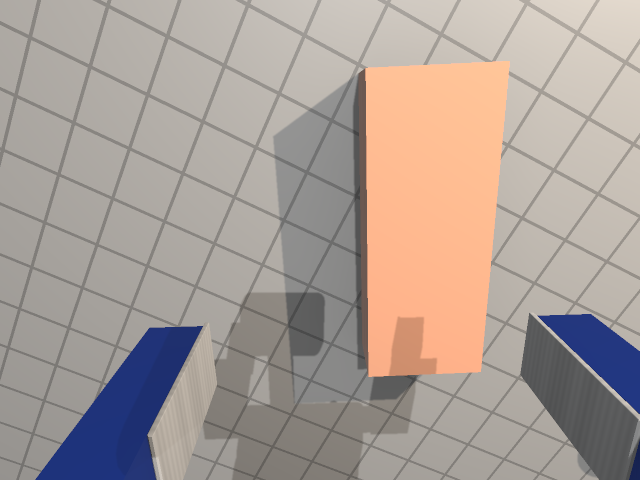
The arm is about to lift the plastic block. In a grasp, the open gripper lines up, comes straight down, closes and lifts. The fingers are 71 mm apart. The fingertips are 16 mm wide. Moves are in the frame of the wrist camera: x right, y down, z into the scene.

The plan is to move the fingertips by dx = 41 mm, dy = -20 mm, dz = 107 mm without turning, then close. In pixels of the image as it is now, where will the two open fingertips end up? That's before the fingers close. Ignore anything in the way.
(354, 252) and (499, 248)

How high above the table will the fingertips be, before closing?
27 mm

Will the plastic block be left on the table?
No
